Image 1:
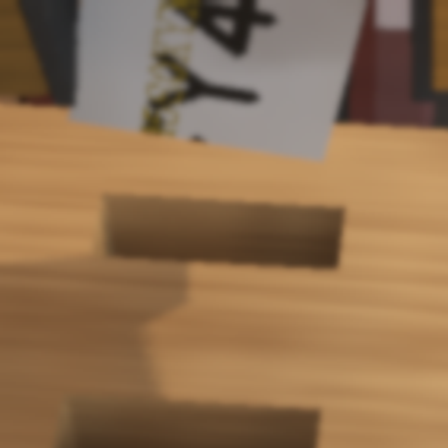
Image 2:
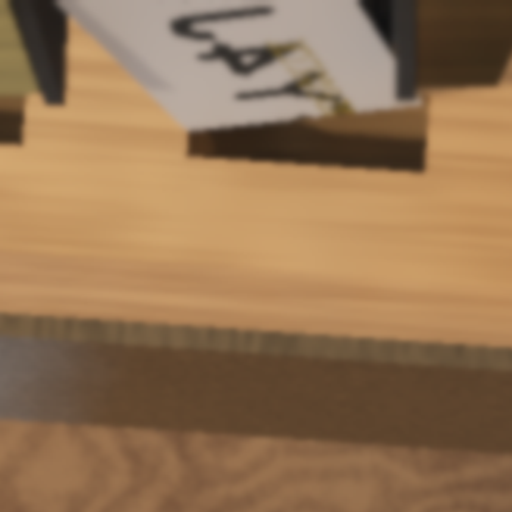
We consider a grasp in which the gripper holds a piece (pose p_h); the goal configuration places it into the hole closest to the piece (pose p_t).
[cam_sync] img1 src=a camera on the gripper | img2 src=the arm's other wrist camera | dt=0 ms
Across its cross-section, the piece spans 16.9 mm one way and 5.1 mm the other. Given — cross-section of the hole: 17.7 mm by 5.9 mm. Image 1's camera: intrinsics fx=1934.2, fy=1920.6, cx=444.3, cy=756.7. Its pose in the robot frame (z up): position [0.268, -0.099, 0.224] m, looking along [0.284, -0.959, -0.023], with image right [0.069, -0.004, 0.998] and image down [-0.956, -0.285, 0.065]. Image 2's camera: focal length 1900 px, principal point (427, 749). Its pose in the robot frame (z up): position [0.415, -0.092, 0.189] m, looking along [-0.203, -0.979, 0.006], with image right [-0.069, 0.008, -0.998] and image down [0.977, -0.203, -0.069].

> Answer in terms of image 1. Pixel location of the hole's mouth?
(218, 231)
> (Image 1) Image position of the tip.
(197, 121)
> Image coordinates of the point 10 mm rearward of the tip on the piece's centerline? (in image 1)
(218, 7)
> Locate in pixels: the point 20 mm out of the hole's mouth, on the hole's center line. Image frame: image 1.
(187, 11)
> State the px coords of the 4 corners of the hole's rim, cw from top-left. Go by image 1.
(102, 192), (345, 207), (338, 270), (89, 255)
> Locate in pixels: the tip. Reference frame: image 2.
(306, 85)
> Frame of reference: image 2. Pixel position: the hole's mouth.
(308, 125)
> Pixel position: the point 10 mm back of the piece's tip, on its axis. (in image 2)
(258, 26)
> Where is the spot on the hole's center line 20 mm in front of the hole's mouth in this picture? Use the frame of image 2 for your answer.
(287, 11)
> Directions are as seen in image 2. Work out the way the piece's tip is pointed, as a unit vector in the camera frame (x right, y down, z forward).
[0.24, 0.04, 0.97]
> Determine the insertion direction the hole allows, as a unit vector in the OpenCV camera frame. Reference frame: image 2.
[0.00, 0.03, 1.00]
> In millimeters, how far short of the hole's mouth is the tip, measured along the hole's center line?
9.9 mm
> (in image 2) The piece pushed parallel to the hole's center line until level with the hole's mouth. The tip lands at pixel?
(315, 137)
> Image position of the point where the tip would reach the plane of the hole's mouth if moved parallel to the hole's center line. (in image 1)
(212, 222)
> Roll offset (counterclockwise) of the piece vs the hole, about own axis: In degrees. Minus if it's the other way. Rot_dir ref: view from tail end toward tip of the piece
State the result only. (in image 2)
5
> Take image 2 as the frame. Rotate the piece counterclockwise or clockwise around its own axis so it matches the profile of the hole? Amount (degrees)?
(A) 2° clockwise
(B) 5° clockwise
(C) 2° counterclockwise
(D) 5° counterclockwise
B
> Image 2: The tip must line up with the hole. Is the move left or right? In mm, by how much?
left, 0.4 mm
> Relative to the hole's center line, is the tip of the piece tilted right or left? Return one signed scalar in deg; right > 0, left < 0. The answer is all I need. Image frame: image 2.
13
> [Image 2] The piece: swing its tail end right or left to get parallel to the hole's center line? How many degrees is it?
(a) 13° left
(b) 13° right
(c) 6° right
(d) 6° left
b
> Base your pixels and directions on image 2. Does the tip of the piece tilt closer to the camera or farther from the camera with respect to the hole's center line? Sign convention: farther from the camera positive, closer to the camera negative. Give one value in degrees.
-3
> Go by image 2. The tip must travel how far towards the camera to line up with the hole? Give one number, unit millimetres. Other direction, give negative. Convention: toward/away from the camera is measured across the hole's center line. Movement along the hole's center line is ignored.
-0.9
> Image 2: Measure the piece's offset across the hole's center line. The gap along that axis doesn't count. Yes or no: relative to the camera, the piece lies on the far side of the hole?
No
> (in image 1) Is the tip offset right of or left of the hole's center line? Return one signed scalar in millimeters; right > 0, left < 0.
-0.4
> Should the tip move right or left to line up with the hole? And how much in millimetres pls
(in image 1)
right, 0.4 mm
